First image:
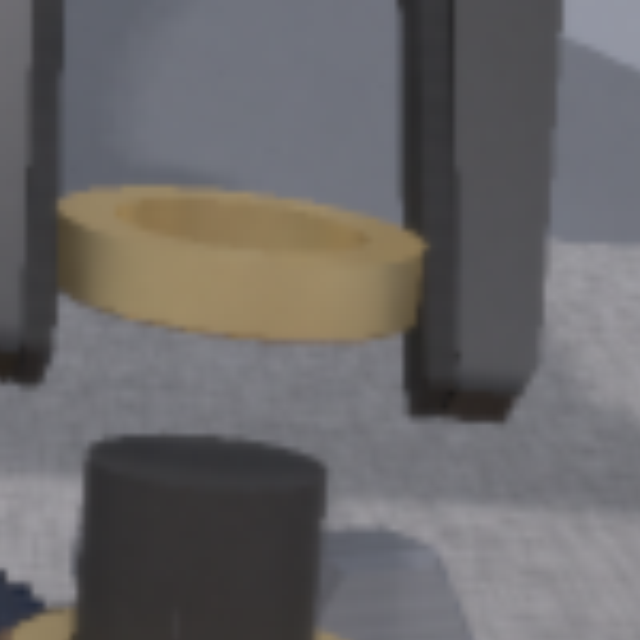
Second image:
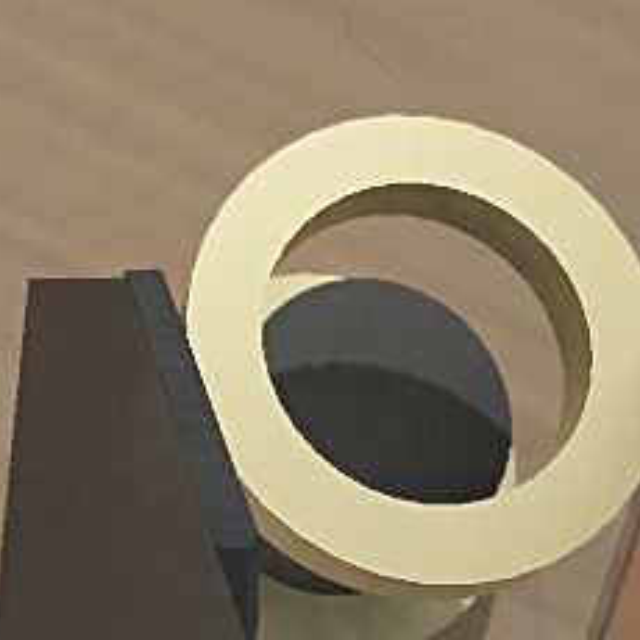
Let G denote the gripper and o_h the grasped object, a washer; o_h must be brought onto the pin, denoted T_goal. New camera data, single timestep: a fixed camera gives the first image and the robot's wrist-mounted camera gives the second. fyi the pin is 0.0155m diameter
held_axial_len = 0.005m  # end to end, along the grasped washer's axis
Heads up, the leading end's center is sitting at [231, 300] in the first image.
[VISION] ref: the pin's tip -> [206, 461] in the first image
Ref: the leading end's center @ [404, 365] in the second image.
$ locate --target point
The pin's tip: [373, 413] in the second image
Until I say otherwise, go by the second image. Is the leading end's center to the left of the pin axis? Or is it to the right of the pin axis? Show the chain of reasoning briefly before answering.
Leading end at [404, 365], pin at [373, 413]
Gap along the axis ≈ 10.6 mm
Pushed straight on, it lands at [358, 412]
Its miss has a component of 15.6 px to the left
Scale that way ≈ 17.86 px/mm
Offset = 15.6 / 17.86 = 0.9 mm
Answer: left
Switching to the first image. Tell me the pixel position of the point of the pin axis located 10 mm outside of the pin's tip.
[217, 308]
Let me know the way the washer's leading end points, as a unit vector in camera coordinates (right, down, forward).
[-0.09, 0.99, 0.15]
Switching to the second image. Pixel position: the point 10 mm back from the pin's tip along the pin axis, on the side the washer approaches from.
[419, 369]
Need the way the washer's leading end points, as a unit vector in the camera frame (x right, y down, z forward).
[-0.01, 0.44, 0.90]
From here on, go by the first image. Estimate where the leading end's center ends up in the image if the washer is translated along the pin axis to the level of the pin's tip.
[220, 462]
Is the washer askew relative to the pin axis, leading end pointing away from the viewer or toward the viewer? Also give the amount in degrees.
away, 1°
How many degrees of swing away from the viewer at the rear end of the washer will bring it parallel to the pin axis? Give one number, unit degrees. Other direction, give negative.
+1
